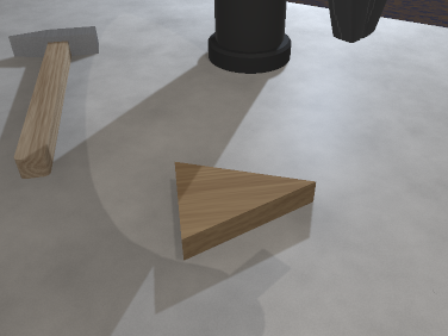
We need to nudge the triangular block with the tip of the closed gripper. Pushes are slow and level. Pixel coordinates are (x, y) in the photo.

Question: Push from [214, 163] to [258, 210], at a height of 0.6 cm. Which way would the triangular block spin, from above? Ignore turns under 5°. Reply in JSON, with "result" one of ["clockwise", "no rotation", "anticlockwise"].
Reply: {"result": "clockwise"}
